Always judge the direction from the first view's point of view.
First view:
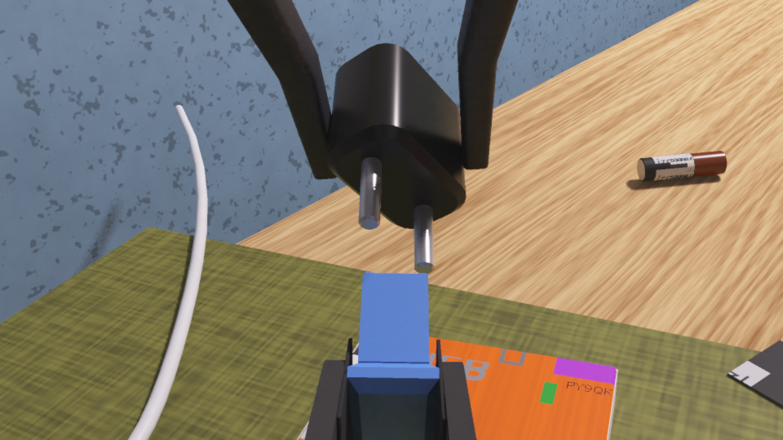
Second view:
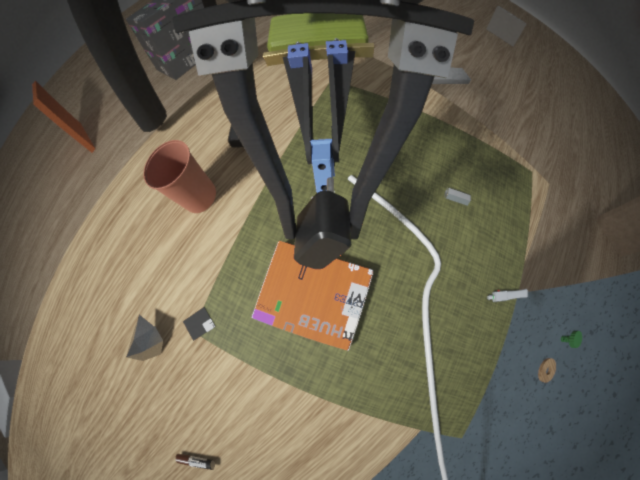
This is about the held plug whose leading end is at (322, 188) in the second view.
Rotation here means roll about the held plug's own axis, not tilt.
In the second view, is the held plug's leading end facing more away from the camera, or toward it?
Away
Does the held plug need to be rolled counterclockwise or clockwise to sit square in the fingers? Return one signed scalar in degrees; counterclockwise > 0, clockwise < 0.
-31
